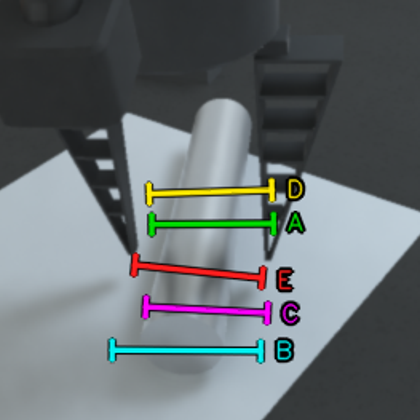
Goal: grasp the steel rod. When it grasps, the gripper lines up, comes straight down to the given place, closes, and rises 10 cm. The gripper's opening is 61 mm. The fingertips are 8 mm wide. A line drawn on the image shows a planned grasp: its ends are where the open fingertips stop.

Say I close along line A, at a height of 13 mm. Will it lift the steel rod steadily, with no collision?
Yes.
